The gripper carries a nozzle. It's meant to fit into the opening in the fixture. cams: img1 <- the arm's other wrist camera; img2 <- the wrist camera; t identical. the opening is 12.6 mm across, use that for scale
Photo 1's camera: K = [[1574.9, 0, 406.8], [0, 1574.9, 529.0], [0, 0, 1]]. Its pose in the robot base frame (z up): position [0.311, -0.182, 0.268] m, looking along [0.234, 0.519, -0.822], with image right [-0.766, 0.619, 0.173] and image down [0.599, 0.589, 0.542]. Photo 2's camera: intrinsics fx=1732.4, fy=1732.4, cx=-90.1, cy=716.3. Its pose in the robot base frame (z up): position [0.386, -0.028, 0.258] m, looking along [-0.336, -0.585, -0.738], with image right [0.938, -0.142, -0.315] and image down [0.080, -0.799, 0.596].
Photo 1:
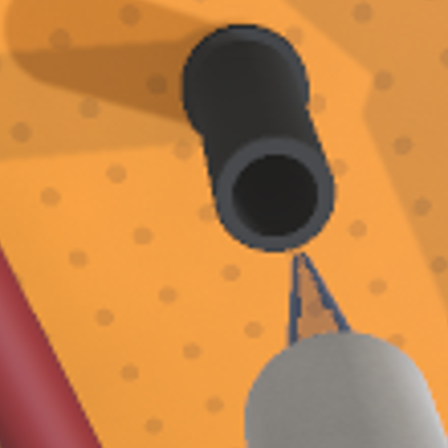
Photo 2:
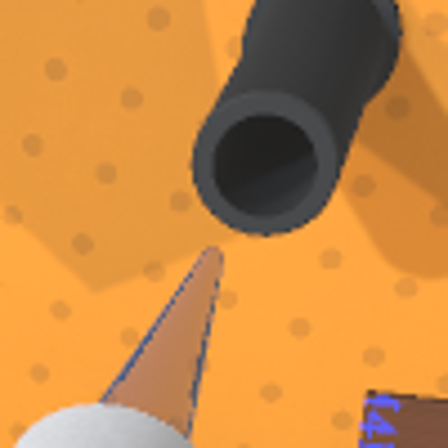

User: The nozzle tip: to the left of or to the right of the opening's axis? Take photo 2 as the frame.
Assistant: Left
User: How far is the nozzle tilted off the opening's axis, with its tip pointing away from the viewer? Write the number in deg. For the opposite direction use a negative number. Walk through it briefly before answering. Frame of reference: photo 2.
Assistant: If it were straight, the nozzle would be seen about 25° from end-on
It's seen about 29° from end-on
Its back end leans 29 - 25 = 4° away from the viewer, so its tip points toward the viewer
Answer: -4
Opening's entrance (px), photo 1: (275, 196)
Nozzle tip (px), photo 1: (301, 260)
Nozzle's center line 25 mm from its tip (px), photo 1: (318, 334)
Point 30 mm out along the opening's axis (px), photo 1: (299, 281)
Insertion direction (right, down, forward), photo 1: [-0.17, -0.54, 0.82]
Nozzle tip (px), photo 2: (213, 256)
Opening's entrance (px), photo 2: (264, 166)
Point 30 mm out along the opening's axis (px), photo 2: (218, 267)
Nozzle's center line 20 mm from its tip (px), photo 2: (175, 346)
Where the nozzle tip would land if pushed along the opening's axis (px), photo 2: (253, 170)
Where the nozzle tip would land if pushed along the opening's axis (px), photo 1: (280, 188)
